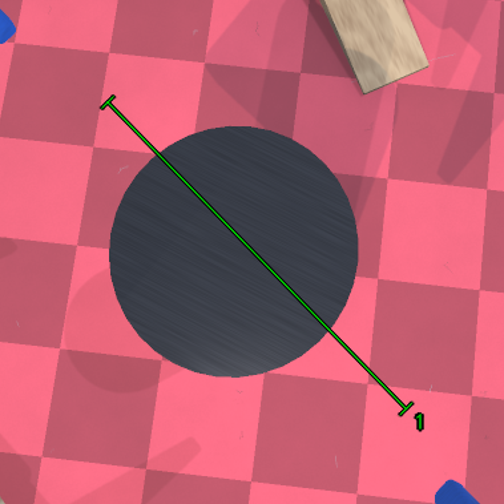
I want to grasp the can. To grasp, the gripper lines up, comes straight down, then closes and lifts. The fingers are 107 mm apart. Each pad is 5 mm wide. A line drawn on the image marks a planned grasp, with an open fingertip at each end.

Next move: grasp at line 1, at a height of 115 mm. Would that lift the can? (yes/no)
yes
